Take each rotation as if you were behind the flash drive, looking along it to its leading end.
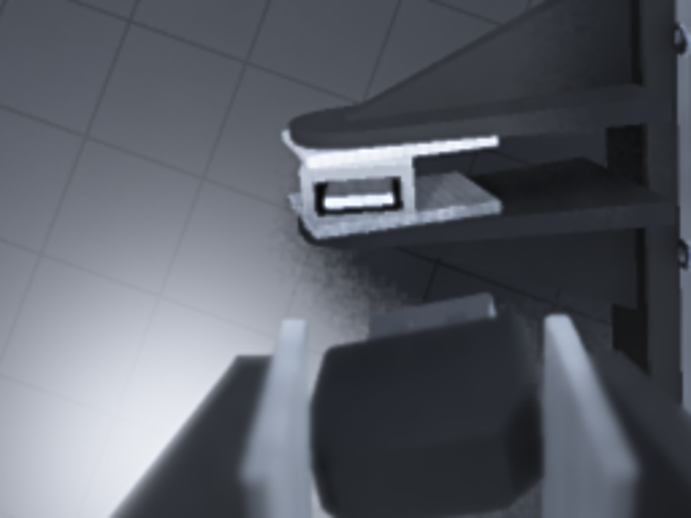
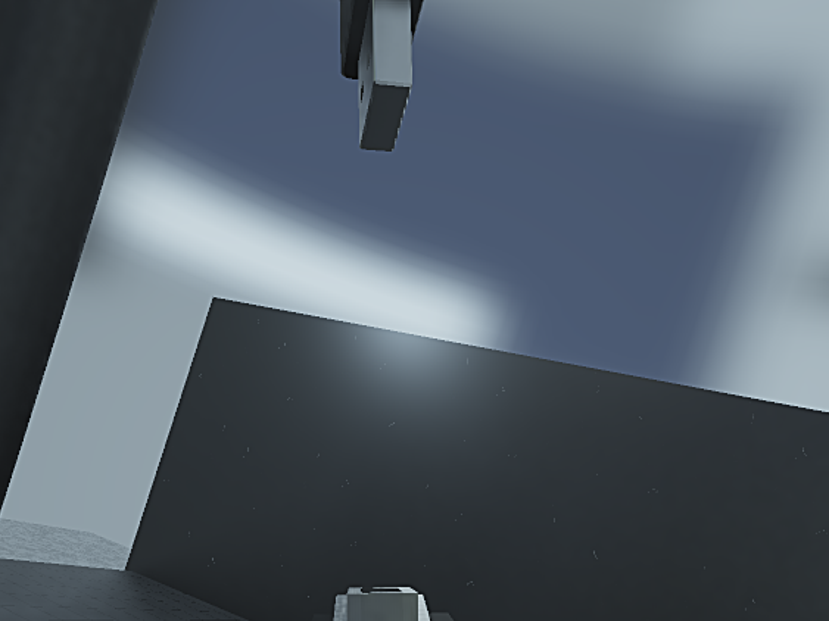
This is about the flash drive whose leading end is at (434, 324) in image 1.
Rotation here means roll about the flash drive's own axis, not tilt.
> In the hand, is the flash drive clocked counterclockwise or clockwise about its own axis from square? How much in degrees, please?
12° counterclockwise
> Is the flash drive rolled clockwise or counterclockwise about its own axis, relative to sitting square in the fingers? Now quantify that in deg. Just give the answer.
12° counterclockwise
